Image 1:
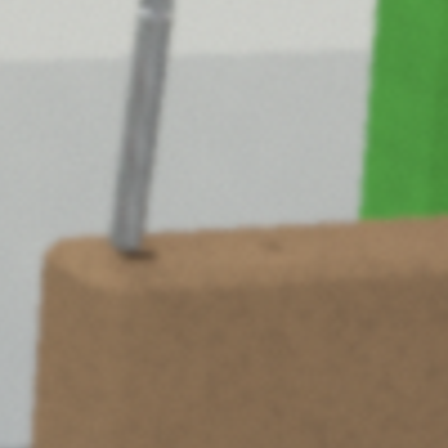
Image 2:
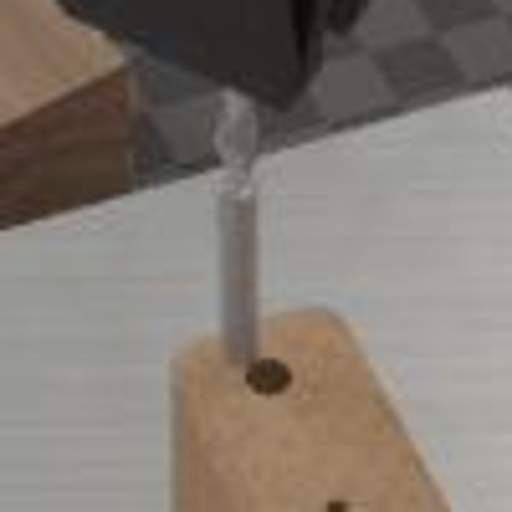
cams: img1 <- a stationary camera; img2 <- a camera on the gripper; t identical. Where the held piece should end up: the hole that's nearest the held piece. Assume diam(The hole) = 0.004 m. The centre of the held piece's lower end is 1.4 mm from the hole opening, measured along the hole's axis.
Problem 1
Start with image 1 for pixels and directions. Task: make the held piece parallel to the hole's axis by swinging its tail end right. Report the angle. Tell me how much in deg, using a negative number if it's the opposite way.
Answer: -3
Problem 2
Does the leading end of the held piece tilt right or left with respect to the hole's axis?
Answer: left
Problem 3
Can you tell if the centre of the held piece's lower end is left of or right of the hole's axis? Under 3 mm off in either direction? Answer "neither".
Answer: neither
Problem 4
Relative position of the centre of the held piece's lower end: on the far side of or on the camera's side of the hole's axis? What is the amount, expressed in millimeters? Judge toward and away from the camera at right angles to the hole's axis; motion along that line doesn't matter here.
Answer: camera's side, 3 mm
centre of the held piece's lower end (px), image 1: (125, 247)
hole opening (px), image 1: (138, 255)
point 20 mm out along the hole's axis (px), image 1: (152, 58)
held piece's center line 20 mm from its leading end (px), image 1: (150, 51)
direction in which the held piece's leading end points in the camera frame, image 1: [-0.16, 0.95, 0.26]
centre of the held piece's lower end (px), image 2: (239, 352)
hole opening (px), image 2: (268, 377)
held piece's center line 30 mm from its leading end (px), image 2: (235, 130)
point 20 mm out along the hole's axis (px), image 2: (276, 228)
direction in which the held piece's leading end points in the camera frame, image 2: [0.02, 0.64, 0.77]
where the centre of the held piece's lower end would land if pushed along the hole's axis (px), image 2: (239, 361)
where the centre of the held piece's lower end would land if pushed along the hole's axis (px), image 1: (124, 261)
